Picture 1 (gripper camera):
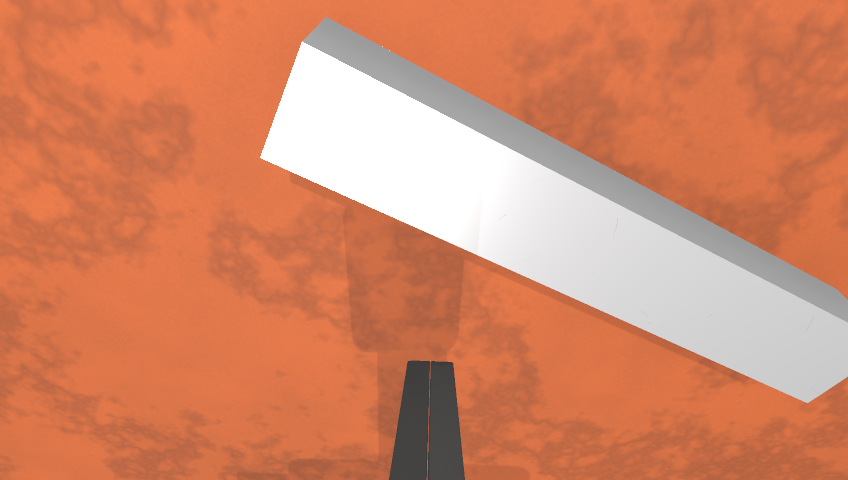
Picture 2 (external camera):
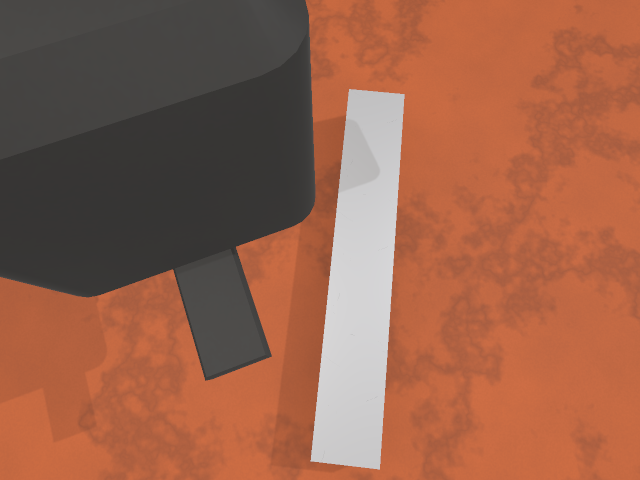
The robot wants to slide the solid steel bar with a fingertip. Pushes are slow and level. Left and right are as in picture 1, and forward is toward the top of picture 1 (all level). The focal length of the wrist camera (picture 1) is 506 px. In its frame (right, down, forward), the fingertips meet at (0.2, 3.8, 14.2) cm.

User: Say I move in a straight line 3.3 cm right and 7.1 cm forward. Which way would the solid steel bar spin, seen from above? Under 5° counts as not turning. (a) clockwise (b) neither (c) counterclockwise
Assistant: a
